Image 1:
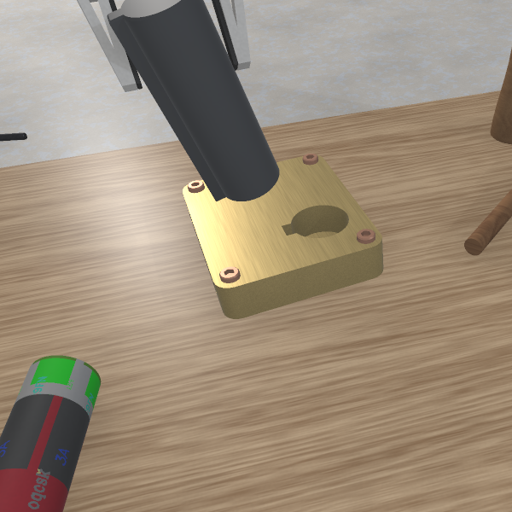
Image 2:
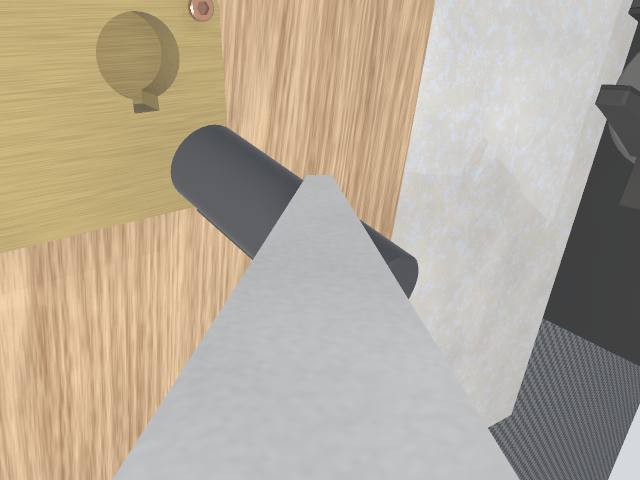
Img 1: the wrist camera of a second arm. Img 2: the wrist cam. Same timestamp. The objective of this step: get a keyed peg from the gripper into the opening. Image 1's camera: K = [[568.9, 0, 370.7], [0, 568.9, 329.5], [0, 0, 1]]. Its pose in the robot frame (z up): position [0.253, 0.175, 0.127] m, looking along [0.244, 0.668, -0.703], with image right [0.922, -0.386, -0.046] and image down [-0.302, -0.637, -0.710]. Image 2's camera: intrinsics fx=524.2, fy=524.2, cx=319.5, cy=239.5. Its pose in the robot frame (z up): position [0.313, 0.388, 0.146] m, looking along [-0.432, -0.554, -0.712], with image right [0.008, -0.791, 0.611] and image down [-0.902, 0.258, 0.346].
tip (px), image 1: (251, 180)
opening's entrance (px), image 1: (320, 221)
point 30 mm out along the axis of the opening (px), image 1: (309, 140)
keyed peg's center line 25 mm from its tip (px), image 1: (216, 111)
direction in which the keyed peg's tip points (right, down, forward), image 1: [0.22, 0.55, 0.81]
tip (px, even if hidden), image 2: (206, 162)
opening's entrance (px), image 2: (139, 57)
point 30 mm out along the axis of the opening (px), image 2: (194, 71)
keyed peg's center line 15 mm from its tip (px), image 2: (244, 192)
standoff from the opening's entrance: 0.0235 m
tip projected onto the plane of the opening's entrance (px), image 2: (165, 140)
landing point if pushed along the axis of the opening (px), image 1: (264, 242)

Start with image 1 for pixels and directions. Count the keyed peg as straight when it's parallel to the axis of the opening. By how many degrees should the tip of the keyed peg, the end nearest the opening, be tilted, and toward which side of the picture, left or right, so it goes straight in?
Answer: 12° to the left

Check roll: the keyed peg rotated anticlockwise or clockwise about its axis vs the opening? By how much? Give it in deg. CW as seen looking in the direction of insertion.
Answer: 0°

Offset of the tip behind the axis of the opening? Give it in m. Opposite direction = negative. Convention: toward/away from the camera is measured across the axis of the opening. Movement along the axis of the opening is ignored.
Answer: -0.0080

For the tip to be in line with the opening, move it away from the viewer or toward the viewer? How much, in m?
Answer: 0.0080 m away

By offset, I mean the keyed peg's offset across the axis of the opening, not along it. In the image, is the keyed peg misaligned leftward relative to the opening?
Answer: Yes

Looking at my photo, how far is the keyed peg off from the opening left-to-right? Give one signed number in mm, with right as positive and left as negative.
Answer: -20.0 mm

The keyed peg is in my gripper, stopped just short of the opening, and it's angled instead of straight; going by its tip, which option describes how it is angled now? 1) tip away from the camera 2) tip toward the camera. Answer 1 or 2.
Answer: 1

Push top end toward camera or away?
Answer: away

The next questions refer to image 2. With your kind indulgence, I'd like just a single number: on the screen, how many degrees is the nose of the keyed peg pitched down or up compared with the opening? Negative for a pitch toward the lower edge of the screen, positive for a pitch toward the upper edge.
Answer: +9°

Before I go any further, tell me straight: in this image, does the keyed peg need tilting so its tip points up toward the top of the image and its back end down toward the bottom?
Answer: No
